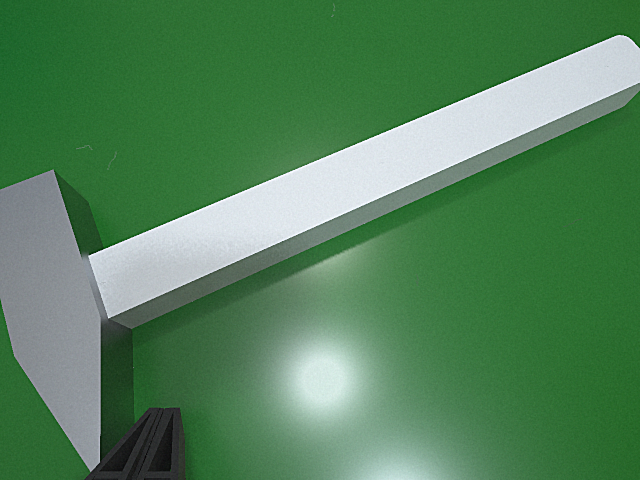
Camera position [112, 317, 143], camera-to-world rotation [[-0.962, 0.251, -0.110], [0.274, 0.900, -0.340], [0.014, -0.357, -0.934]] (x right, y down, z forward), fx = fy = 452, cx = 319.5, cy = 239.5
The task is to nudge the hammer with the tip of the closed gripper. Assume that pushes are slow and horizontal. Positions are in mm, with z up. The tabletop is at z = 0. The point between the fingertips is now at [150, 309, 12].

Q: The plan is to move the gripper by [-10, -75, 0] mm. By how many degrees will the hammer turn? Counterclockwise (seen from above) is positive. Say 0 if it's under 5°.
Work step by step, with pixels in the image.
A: The push goes from [167, 421] to [161, 177].
In the image, it goes mostly up.
The center of mass is at [114, 279].
The push's line passes right of the center of mass.
Pushing up, right of the center of mass, turns it counterclockwise.
Answer: 33

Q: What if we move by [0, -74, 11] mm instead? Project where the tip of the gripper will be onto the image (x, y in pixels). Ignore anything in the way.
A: [118, 170]

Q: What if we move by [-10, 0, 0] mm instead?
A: [205, 410]

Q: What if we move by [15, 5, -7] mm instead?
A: [122, 455]

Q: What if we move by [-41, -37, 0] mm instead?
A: [280, 259]

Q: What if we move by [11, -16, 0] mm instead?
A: [119, 375]
